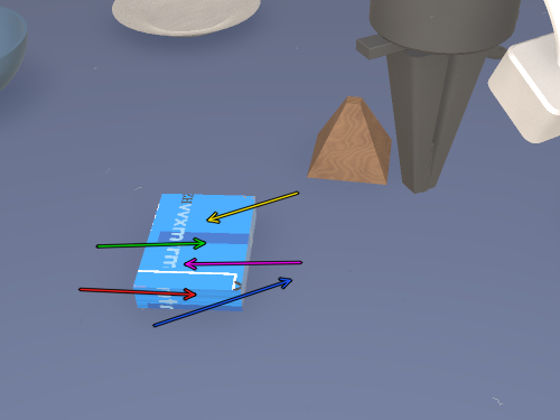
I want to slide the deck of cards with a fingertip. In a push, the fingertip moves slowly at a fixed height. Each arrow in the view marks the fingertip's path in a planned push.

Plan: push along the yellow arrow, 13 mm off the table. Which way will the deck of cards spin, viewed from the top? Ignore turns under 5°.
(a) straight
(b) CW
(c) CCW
c
